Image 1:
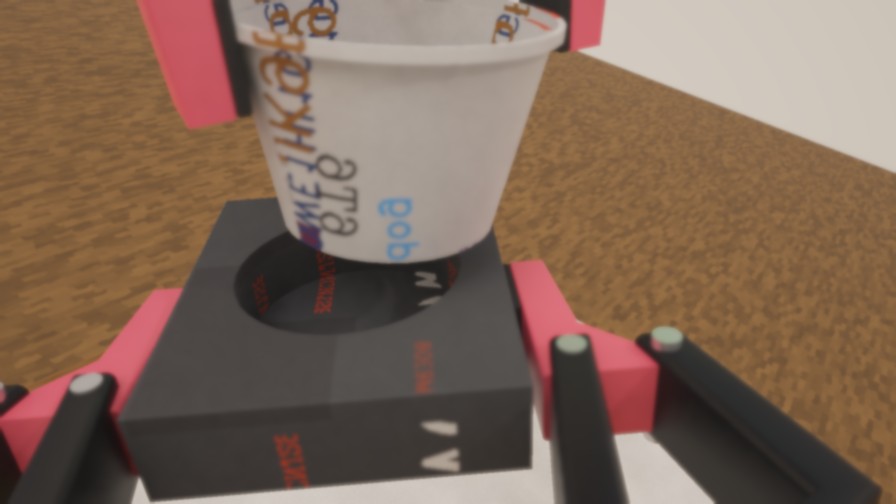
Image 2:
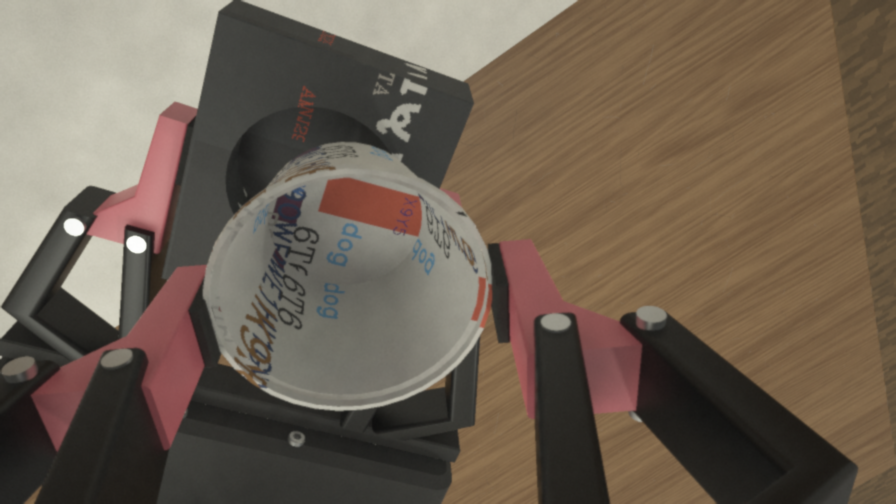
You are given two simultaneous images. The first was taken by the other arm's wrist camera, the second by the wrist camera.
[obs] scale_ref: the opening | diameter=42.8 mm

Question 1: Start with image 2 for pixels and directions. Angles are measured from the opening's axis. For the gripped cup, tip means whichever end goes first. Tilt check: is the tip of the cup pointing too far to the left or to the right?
left
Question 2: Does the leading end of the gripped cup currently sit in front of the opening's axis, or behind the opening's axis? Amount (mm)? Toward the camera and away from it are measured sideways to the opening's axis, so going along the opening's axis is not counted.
0.0 mm
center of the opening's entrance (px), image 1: (348, 266)
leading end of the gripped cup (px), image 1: (389, 212)
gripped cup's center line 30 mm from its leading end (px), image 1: (392, 45)
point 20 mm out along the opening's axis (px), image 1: (334, 169)
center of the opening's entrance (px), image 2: (314, 191)
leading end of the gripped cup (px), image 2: (346, 218)
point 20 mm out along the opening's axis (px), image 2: (303, 228)
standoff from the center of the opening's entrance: 10.4 mm
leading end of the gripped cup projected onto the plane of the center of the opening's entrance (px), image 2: (349, 199)
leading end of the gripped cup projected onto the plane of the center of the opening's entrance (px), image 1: (394, 260)
